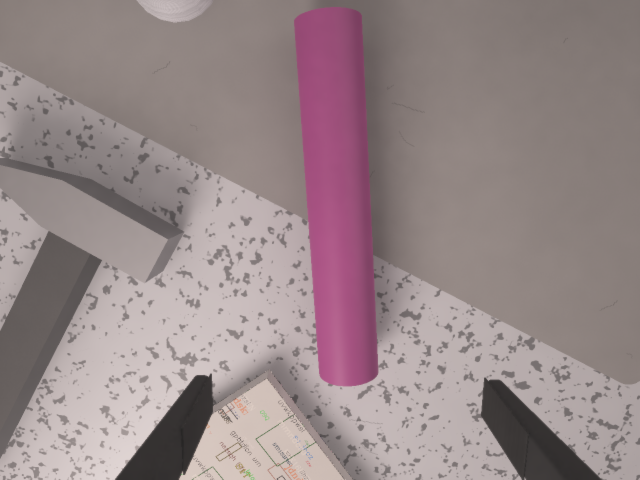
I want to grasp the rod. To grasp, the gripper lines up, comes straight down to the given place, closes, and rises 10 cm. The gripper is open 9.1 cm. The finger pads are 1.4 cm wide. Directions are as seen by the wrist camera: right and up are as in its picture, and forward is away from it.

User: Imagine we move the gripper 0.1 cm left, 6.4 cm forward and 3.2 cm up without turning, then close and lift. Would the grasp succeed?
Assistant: No.
